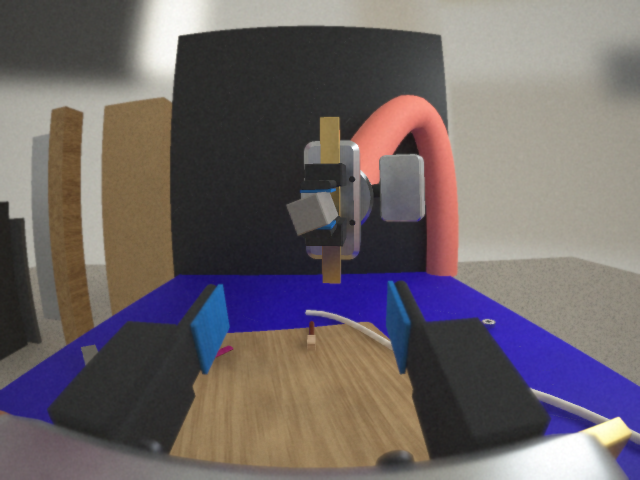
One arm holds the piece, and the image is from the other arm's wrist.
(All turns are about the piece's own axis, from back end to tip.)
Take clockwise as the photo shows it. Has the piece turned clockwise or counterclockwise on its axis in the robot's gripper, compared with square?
counterclockwise
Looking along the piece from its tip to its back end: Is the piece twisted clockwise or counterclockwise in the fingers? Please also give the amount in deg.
counterclockwise, 20°
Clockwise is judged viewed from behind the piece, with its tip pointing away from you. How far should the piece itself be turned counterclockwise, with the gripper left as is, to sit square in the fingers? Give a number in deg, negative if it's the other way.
20
